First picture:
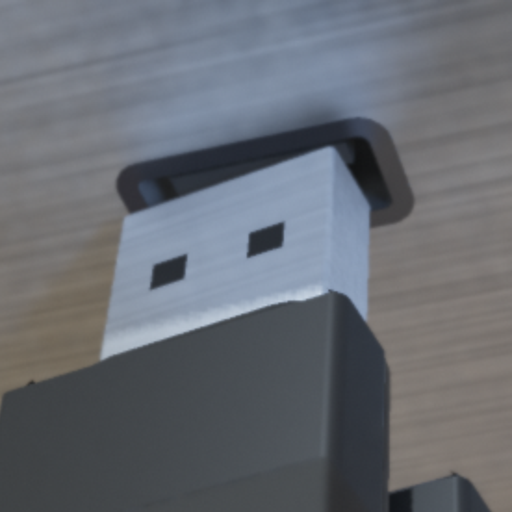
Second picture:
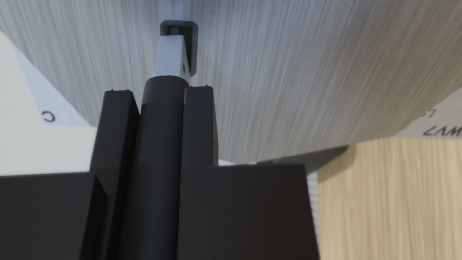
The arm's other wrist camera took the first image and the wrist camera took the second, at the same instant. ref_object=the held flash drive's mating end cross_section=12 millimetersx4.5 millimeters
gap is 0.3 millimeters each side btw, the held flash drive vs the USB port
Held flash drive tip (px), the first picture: [247, 210]
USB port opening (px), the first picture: [266, 194]
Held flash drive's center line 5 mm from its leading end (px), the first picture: [240, 277]
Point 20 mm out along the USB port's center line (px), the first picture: [236, 496]
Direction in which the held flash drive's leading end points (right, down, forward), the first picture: [-0.04, -0.78, 0.63]
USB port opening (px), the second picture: [179, 50]
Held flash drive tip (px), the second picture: [175, 58]
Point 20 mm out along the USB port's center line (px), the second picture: [174, 128]
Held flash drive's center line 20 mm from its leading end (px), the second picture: [167, 137]
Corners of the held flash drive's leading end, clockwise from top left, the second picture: [159, 35], [183, 34], [190, 79], [169, 80]
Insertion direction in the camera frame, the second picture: [-0.03, -0.79, 0.61]
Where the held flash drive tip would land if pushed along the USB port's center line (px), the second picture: [176, 52]
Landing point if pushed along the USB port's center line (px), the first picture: [249, 188]

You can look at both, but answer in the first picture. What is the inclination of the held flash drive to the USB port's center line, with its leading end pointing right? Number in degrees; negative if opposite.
0

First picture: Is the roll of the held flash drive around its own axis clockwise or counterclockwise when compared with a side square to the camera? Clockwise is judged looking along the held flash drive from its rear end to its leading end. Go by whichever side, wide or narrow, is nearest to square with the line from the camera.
Counterclockwise

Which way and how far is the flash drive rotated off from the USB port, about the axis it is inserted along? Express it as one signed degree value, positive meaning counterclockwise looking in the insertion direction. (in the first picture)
+8°

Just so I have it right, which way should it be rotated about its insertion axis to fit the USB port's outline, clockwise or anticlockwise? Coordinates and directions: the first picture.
Clockwise

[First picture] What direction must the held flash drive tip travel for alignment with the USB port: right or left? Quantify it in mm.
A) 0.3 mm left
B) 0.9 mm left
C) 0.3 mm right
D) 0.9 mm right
D

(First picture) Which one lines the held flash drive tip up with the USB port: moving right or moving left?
Right

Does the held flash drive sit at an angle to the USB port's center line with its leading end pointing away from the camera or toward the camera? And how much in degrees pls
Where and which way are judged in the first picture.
2° away

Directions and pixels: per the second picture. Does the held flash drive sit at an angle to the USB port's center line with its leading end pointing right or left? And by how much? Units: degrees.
1° right
